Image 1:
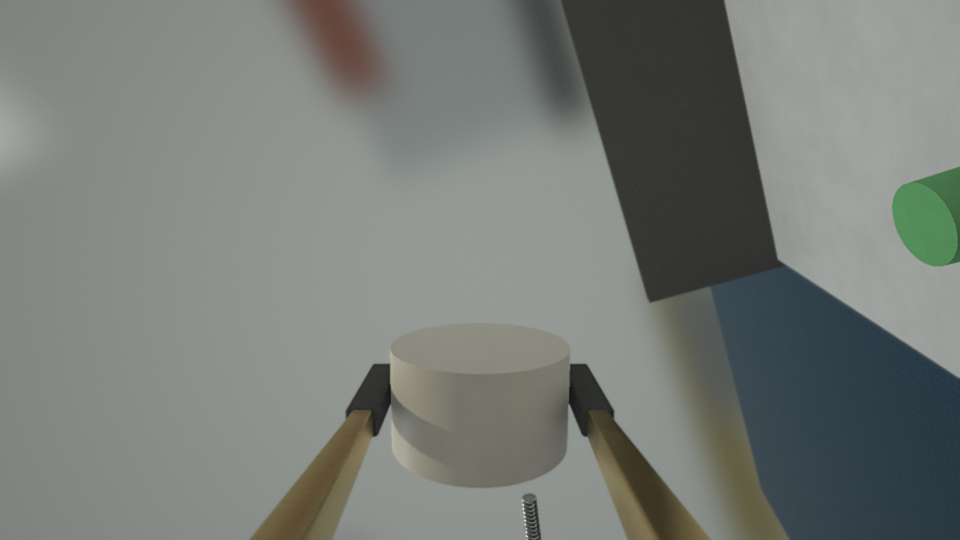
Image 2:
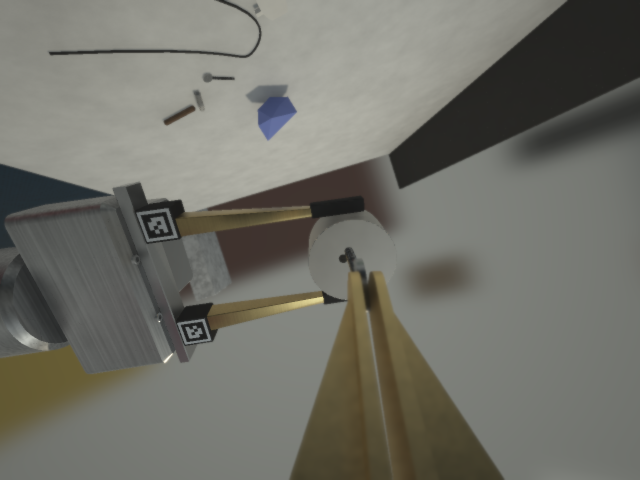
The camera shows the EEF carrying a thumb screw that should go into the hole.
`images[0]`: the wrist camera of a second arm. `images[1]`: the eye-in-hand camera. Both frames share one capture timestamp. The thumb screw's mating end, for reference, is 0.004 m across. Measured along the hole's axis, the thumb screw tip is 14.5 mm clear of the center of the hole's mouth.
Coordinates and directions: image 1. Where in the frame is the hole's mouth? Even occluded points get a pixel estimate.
(490, 447)
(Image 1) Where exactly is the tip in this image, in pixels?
(529, 497)
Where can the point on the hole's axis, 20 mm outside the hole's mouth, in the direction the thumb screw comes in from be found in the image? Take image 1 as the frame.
(489, 520)
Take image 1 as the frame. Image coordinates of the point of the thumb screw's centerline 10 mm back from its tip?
(533, 532)
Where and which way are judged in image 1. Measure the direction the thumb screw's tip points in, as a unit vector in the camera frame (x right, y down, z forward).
[-0.12, -0.99, -0.12]
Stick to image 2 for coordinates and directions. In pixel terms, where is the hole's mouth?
(343, 258)
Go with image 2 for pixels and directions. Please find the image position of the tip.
(348, 251)
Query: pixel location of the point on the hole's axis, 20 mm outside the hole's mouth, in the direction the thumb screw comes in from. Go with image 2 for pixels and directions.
(348, 277)
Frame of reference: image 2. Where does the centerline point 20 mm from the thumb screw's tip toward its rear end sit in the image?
(354, 265)
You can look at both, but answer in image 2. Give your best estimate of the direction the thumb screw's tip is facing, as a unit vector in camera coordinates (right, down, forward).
[0.00, -0.24, 0.97]
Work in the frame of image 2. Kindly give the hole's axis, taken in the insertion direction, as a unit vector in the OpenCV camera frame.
[-0.03, -0.36, 0.93]
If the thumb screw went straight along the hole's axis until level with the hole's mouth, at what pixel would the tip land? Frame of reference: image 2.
(345, 239)
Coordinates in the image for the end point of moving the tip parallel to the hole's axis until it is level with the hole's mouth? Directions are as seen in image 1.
(530, 444)
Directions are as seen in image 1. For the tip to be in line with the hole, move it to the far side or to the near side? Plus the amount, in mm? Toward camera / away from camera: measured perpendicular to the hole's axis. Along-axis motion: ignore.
2.5 mm to the near side
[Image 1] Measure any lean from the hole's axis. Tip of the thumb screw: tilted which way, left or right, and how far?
7.4° to the left
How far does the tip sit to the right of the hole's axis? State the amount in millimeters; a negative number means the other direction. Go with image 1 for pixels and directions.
10.1
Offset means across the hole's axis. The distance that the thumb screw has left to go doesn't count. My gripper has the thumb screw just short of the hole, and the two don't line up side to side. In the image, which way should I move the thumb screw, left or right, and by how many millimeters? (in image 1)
Left, 10.1 mm
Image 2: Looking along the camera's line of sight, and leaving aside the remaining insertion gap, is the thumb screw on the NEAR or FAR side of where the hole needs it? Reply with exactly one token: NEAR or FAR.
NEAR
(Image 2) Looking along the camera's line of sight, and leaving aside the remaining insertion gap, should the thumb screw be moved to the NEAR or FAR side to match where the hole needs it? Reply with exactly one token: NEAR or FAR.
FAR
